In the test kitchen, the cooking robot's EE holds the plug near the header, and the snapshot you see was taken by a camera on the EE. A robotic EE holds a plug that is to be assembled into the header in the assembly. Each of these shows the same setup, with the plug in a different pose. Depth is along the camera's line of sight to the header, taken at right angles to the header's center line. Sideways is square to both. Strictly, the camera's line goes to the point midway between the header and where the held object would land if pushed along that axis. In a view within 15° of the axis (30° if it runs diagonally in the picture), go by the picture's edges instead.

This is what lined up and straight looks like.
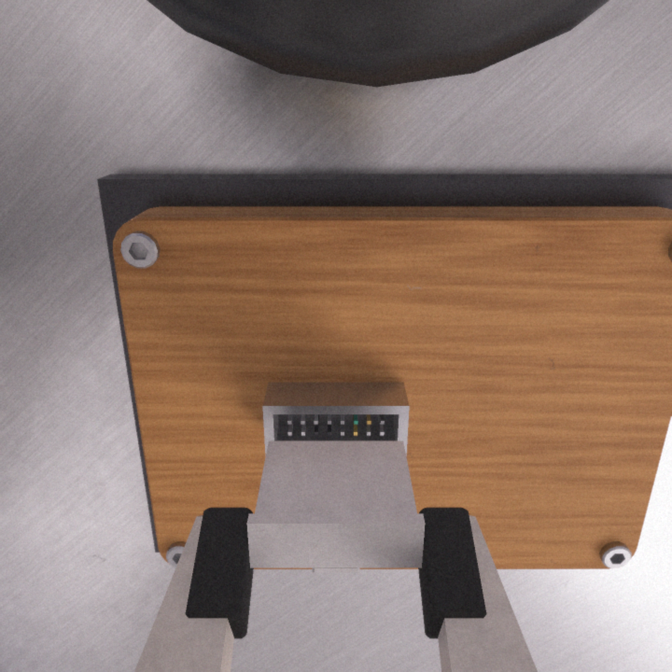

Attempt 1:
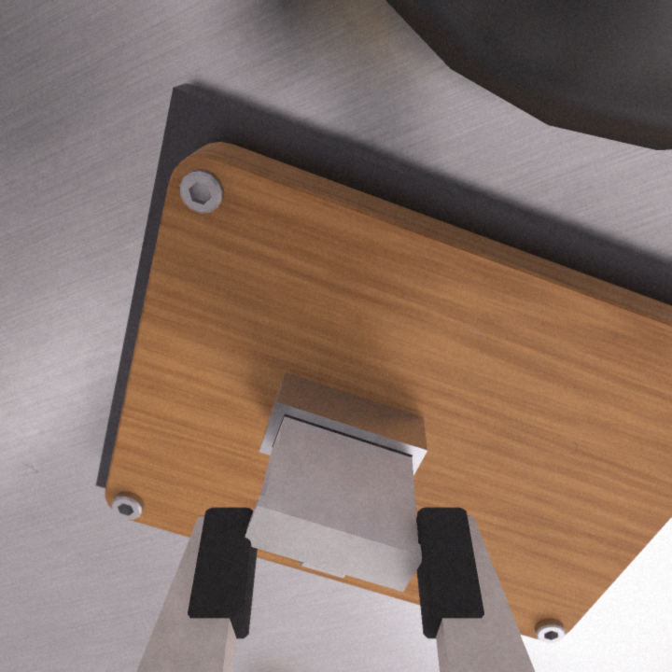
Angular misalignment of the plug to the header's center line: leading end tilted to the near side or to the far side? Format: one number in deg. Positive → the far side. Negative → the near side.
0
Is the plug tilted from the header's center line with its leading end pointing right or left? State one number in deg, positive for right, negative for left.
0
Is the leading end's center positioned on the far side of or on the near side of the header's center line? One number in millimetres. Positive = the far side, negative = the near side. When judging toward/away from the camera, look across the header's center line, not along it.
0
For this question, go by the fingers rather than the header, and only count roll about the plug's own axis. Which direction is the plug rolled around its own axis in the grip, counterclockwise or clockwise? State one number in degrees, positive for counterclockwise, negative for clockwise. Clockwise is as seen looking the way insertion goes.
-19

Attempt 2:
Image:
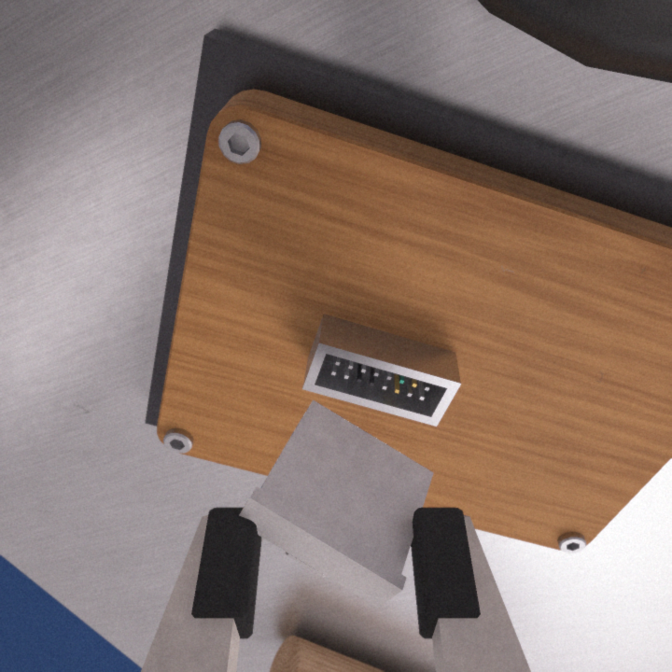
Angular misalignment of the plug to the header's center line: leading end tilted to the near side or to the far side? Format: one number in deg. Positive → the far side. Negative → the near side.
-3
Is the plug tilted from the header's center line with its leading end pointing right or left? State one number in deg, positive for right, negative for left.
+17
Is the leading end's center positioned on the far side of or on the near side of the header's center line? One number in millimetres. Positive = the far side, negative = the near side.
+2
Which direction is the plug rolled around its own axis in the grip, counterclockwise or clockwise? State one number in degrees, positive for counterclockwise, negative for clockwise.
-23

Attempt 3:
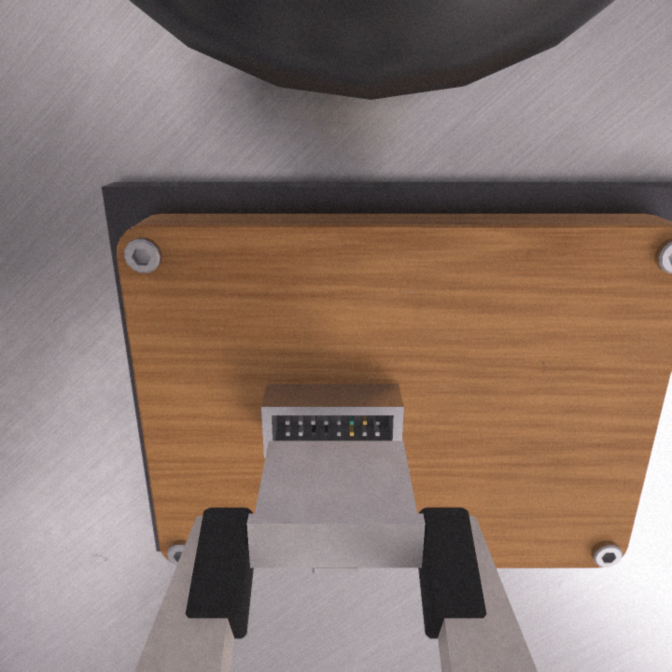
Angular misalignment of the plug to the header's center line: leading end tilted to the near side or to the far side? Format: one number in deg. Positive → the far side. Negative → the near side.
0
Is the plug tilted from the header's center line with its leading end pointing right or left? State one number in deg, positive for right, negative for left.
0
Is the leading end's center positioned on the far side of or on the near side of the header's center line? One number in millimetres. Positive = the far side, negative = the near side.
-2
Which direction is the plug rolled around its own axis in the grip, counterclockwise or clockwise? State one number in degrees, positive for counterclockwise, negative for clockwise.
0

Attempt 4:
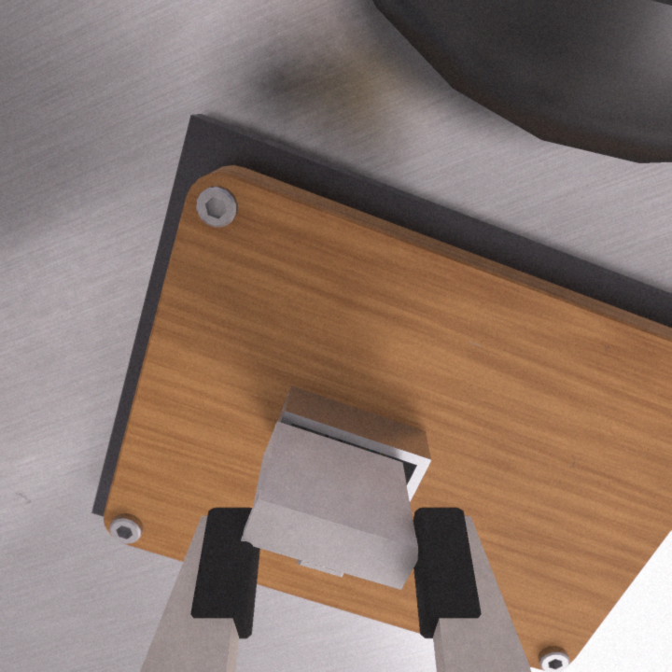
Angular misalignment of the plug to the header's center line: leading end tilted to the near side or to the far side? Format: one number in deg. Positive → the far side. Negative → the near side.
-1
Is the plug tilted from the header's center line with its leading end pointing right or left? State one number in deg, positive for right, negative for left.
-2
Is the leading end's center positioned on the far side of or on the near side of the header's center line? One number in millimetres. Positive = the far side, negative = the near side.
-1
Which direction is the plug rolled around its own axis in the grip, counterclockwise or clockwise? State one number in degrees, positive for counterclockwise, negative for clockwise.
-21

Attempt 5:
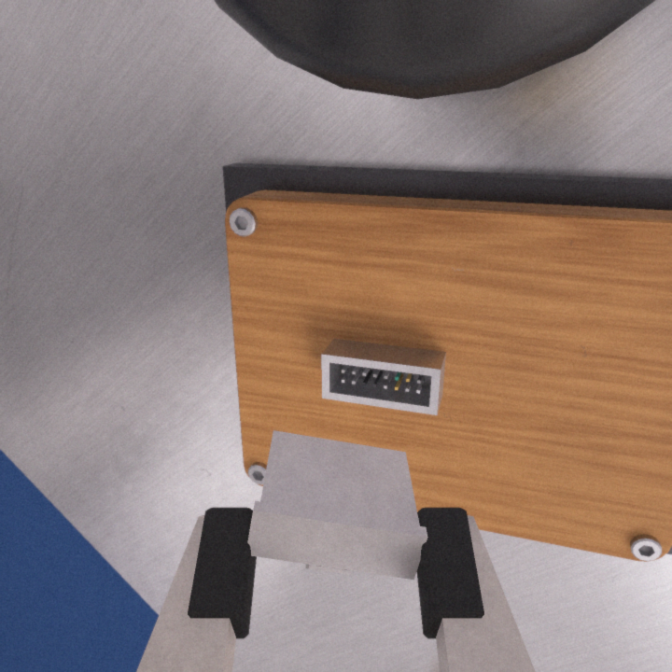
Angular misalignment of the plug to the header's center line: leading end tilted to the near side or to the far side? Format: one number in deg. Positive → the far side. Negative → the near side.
+7
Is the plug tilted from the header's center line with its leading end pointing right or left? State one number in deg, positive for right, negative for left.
-15
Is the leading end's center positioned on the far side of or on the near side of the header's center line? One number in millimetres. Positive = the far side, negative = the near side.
-2
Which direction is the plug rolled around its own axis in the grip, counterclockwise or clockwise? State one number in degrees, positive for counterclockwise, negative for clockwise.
-11
